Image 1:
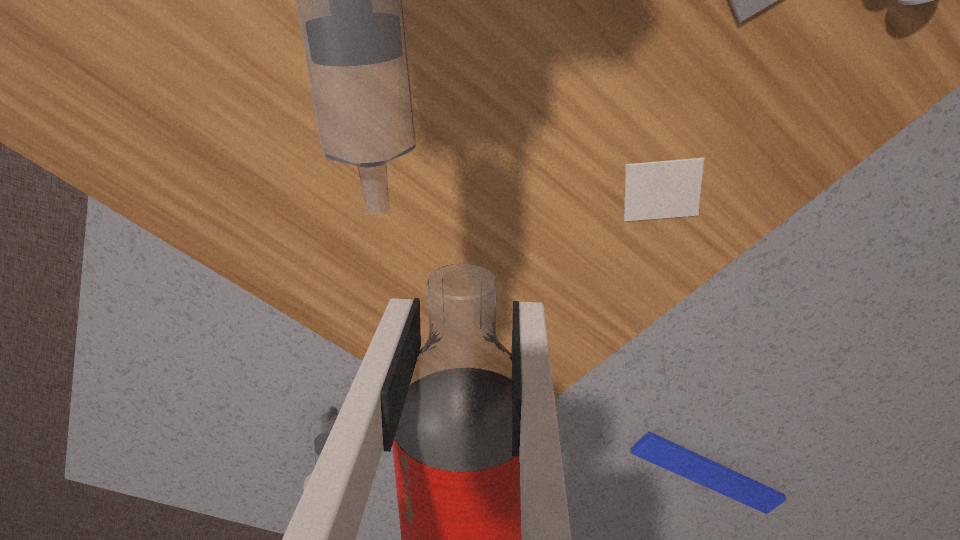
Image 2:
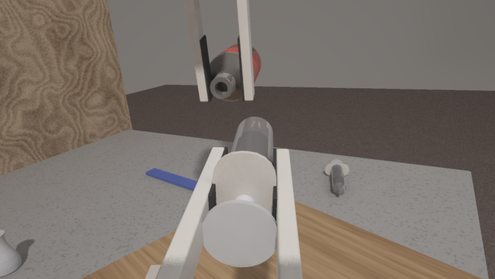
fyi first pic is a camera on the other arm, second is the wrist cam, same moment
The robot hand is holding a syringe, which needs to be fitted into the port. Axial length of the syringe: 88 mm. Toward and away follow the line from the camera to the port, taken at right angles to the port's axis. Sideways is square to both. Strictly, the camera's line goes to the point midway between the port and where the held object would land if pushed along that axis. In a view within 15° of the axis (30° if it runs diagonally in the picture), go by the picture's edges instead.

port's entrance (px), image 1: (461, 279)
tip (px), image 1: (378, 209)
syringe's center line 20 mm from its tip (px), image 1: (364, 108)
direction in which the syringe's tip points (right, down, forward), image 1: [0.04, 0.87, 0.50]
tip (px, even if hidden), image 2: (256, 124)
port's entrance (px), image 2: (221, 88)
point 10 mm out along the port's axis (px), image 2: (217, 93)
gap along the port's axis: 4 mm
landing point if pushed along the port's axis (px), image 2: (256, 122)
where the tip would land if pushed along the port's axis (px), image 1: (379, 229)
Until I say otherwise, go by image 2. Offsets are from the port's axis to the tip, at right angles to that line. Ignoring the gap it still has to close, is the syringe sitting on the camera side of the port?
No
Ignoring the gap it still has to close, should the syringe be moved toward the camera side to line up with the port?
Yes
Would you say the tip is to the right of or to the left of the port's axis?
right
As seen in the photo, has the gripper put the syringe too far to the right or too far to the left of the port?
It has put it too far to the right.
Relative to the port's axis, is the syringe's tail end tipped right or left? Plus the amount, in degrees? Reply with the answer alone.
2° right
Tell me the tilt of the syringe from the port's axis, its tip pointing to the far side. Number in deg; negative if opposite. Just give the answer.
1
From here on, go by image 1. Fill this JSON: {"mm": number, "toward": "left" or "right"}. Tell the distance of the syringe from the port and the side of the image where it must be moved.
{"mm": 15, "toward": "right"}
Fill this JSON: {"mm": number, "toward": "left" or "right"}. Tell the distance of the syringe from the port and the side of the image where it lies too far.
{"mm": 15, "toward": "left"}
